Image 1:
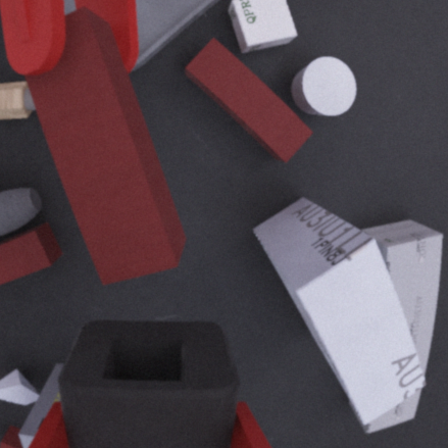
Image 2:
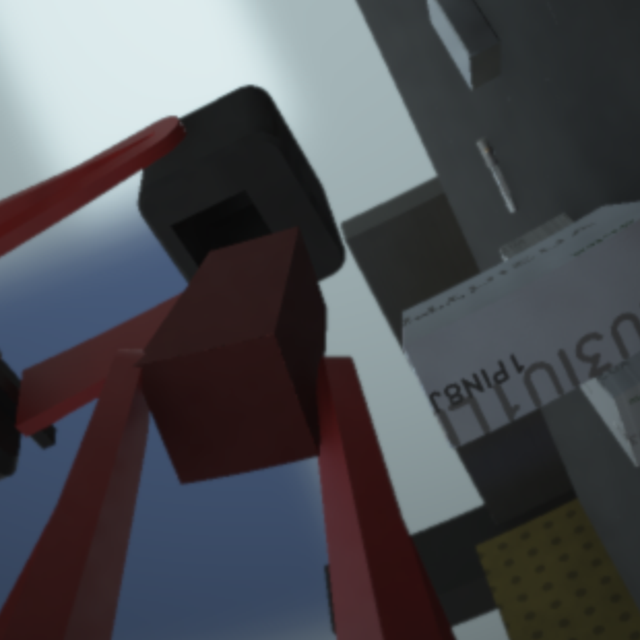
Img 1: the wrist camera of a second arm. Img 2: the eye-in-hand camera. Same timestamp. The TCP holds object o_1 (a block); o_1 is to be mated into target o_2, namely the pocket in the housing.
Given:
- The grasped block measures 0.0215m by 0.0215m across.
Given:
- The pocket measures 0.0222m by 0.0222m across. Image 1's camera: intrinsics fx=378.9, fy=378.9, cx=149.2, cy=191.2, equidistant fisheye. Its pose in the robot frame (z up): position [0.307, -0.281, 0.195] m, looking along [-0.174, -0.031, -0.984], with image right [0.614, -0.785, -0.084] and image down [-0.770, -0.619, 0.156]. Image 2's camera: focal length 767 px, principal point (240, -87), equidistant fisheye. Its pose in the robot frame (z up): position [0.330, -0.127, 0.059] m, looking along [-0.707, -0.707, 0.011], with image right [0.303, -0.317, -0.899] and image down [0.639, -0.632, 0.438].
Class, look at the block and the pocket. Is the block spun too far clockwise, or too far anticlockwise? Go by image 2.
clockwise

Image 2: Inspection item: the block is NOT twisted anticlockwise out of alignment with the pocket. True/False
True

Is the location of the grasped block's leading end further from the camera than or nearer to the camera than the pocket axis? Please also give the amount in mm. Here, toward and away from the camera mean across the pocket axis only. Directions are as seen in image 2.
Nearer, 3.4 mm

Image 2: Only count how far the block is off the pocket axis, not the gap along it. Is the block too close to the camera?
Yes.

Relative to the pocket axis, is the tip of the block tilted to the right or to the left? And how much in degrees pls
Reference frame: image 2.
Right, 8°

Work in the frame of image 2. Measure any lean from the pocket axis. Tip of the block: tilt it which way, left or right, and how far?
8° to the left

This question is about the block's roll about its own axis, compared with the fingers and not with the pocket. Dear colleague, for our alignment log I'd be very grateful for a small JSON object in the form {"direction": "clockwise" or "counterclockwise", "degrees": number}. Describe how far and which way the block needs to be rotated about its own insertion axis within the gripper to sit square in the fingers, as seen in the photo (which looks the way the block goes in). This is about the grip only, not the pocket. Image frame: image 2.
{"direction": "clockwise", "degrees": 20}

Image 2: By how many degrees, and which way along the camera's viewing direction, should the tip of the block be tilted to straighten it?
17° toward the camera

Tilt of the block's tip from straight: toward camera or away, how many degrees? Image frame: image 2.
Away, 17°
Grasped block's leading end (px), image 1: (147, 261)
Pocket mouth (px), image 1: (145, 358)
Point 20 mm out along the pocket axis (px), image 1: (144, 297)
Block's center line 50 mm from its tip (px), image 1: (86, 95)
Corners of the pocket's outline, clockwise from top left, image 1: (112, 338), (182, 339), (185, 380), (101, 378)
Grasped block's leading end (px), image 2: (268, 281)
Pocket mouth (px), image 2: (227, 239)
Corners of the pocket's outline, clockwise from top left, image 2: (169, 225), (245, 189), (284, 252), (211, 286)
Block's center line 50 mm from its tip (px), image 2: (242, 363)
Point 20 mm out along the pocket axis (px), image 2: (230, 280)
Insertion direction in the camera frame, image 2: [-0.05, -0.10, 0.99]
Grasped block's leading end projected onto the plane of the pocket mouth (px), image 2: (259, 225)
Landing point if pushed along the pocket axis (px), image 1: (147, 342)
